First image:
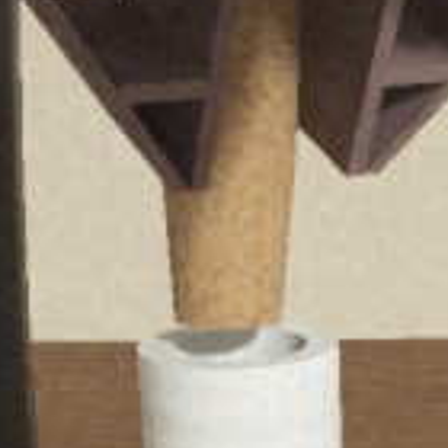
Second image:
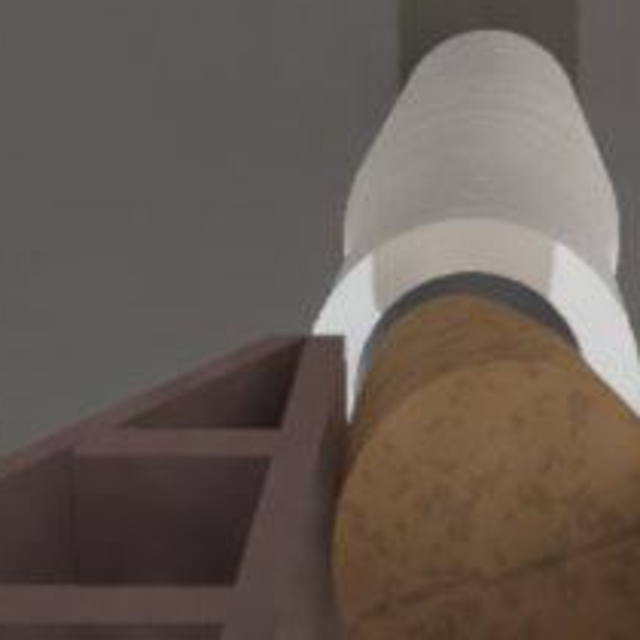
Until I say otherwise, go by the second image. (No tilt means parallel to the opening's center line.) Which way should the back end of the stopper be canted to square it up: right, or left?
It should be canted left.
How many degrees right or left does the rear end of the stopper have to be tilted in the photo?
5° left.
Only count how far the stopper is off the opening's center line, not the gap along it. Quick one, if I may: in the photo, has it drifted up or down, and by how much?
Up, 0.7 mm
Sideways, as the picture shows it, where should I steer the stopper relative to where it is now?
Further right
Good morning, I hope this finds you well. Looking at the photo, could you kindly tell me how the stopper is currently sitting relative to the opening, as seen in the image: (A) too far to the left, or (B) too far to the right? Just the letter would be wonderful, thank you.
A
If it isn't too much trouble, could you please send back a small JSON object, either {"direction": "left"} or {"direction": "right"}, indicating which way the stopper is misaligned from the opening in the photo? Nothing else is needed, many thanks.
{"direction": "left"}
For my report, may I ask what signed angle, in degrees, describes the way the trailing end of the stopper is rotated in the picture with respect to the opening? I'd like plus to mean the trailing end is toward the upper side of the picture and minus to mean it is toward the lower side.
+5°
